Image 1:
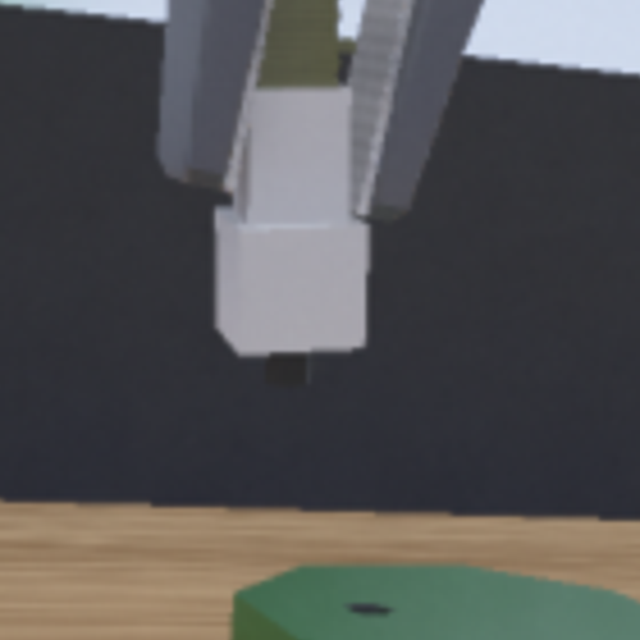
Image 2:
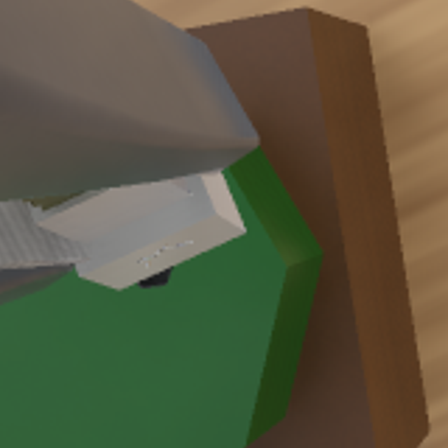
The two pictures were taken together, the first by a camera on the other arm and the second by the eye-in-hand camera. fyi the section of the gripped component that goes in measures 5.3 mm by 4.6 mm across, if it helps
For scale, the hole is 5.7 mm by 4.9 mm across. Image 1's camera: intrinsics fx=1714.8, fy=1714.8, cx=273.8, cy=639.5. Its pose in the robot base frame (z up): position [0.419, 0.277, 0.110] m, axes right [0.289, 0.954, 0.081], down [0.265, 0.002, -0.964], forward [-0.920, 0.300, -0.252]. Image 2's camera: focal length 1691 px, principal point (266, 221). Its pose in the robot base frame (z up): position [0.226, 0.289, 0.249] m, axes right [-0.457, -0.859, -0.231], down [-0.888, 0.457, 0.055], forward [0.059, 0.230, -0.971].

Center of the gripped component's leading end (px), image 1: (288, 382)
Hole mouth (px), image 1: (369, 609)
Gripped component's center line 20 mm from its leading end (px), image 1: (290, 194)
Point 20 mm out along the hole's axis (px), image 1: (386, 436)
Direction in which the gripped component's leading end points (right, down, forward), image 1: [-0.01, 0.91, 0.42]
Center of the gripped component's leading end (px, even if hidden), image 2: (173, 213)
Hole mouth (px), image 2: (150, 264)
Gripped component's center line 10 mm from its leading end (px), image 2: (146, 198)
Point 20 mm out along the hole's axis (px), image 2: (92, 280)
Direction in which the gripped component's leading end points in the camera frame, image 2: [0.19, 0.13, 0.97]
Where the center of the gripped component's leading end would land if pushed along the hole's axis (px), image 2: (237, 201)
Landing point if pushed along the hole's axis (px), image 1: (269, 611)

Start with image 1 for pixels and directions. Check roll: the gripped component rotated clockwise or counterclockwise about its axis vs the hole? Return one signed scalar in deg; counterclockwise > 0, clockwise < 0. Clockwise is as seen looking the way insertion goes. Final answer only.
16.1

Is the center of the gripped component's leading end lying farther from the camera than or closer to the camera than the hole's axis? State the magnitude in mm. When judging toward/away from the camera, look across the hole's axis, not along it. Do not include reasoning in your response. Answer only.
6 mm closer

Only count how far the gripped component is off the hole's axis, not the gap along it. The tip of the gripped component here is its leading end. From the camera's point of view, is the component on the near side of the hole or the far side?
The near side.

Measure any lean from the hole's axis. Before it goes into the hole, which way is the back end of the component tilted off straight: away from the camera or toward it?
The back end is tilted 10.4° toward the camera.
